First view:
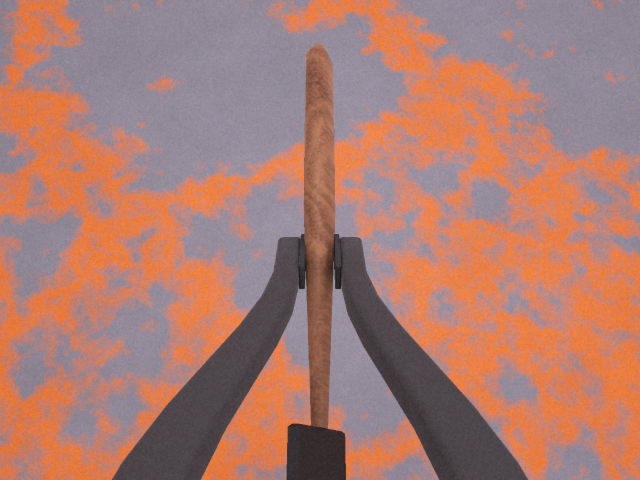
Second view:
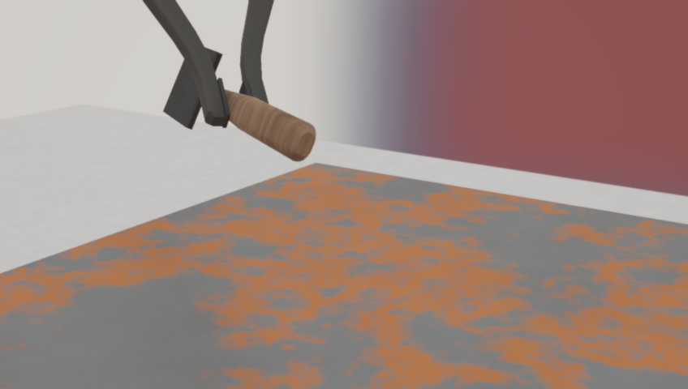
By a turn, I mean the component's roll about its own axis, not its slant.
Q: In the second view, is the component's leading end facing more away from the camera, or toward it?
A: Toward
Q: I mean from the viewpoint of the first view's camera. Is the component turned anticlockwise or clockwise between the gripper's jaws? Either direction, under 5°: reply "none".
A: Anticlockwise
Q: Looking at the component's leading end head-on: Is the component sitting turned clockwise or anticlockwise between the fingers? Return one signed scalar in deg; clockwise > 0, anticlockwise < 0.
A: 20
